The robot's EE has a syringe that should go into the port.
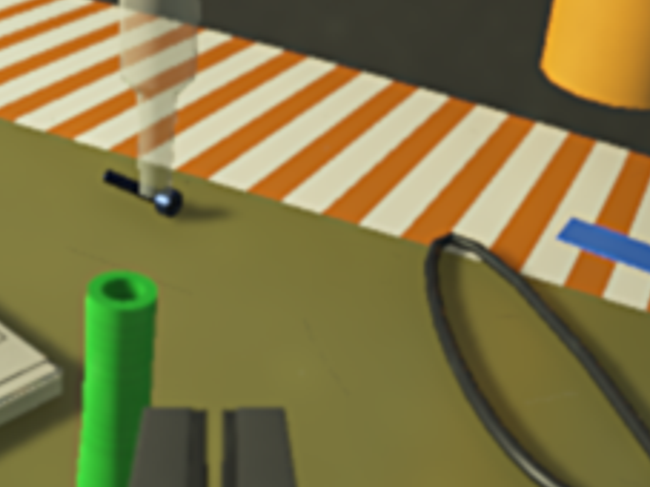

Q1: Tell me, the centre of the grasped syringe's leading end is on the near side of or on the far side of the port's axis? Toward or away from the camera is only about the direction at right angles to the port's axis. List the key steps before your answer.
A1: Tip at (155, 190), port at (122, 289)
Gap along the axis ≈ 15.2 mm
Pushed straight in, it lands at (150, 274)
Its miss has a component of 16.7 px to the far side
Scale that way ≈ 3.37 px/mm
Offset = 16.7 / 3.37 = 5.0 mm
=> far side
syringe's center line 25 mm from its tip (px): (158, 38)
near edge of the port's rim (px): (121, 301)
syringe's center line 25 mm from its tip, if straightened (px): (165, 37)
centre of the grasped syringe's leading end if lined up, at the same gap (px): (126, 204)
